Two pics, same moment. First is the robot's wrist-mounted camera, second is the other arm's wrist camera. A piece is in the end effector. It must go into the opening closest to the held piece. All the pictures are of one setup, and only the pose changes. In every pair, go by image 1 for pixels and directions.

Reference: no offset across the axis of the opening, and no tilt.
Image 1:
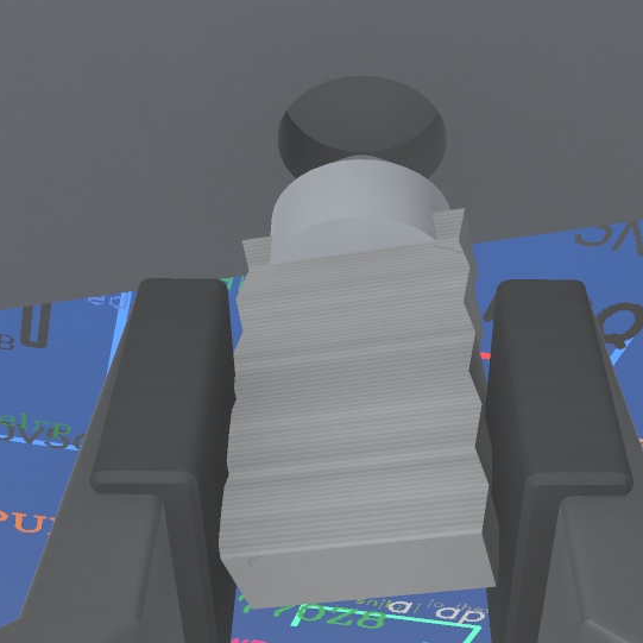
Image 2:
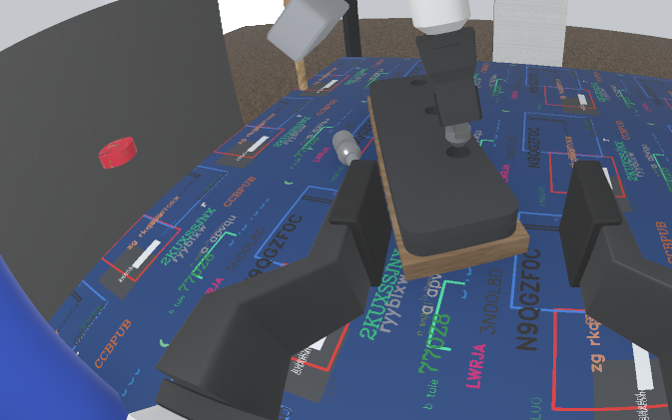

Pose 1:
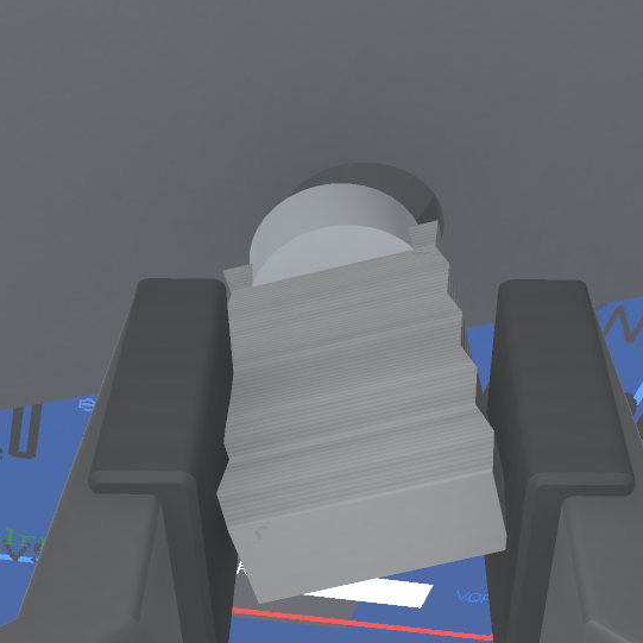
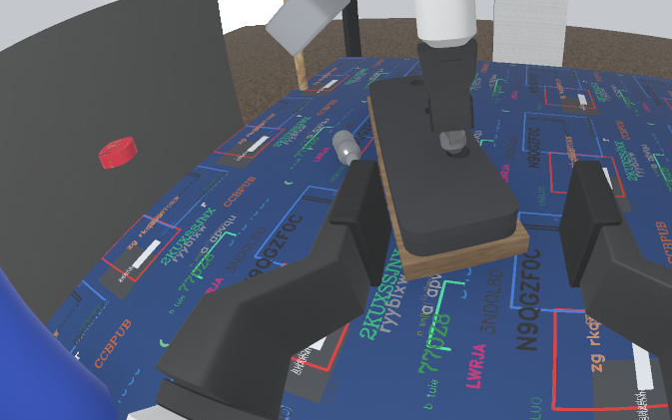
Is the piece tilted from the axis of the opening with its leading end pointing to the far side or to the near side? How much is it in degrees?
Far side, 7°
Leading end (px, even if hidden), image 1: [333, 225]
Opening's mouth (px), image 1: [361, 228]

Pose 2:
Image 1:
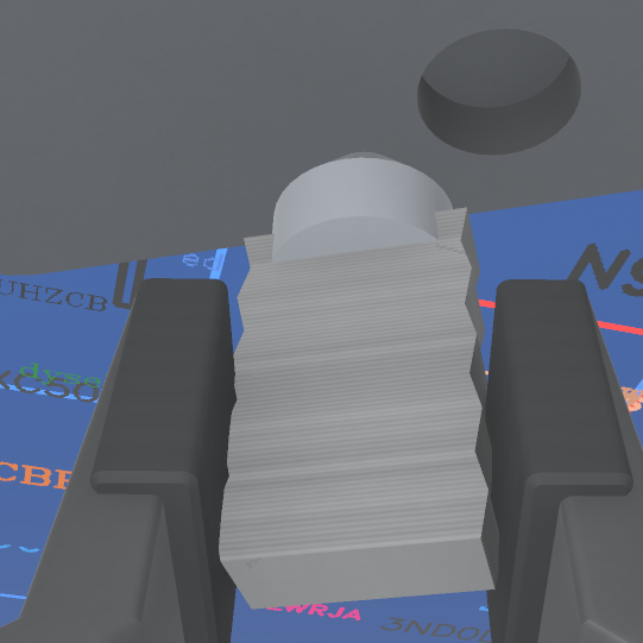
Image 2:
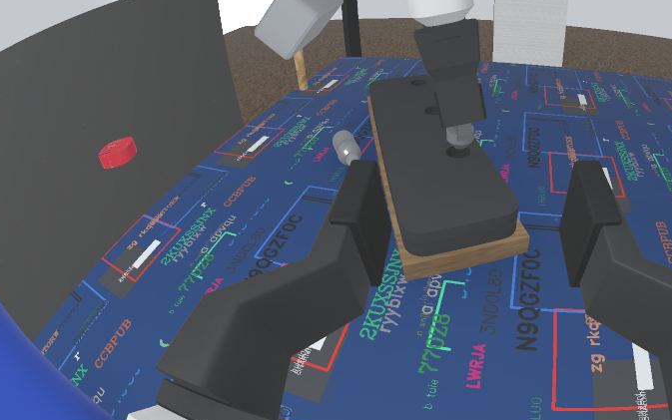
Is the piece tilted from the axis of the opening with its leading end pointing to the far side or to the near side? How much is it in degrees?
Near side, 1°
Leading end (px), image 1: [364, 178]
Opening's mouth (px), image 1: [498, 95]

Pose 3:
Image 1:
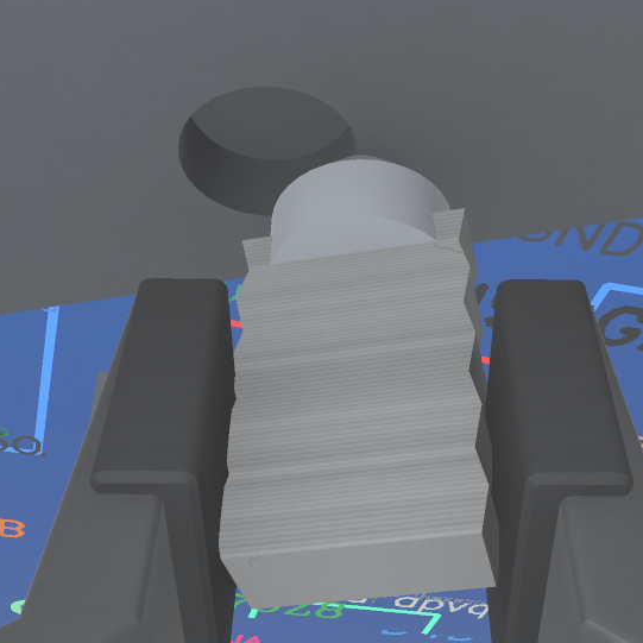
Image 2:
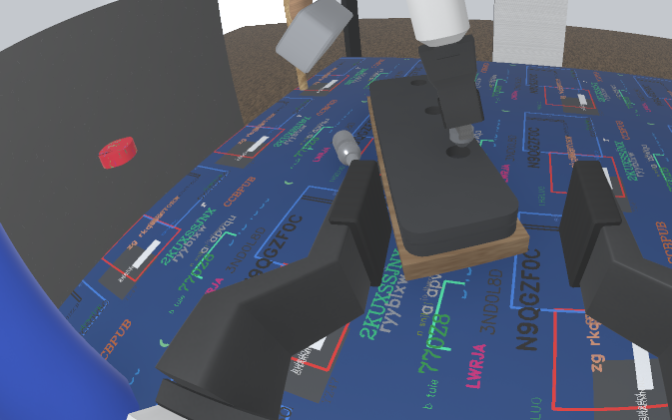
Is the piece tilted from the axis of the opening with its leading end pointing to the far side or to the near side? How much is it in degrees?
Far side, 2°
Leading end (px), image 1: [362, 181]
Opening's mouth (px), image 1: [268, 154]
